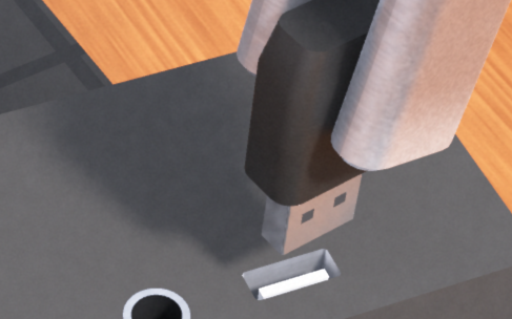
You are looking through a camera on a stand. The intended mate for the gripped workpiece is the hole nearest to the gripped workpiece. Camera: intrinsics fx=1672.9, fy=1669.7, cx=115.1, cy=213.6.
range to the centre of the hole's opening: 22.5 cm
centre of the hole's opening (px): (291, 274)
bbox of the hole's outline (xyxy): [241, 247, 342, 301]

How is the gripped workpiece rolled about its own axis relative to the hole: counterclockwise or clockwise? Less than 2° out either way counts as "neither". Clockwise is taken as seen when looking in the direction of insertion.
counterclockwise
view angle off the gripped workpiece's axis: 43°
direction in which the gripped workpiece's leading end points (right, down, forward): [-0.03, 0.68, 0.73]
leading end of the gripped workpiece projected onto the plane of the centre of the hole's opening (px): (300, 274)

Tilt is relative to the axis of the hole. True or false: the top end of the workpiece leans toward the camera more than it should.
False

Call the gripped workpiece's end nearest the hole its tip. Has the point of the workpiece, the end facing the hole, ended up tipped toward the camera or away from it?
Toward the camera
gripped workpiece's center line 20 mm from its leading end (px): (326, 115)

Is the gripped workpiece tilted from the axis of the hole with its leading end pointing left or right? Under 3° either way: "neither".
neither
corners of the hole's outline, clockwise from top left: (241, 273), (325, 247), (342, 275), (256, 301)
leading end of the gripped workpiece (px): (307, 227)
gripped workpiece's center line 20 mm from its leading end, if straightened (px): (323, 120)

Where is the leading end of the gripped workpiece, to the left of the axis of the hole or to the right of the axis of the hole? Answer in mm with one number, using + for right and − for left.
1.1

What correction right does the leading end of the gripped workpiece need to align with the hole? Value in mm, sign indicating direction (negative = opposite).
-1.1
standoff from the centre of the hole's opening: 9.8 mm
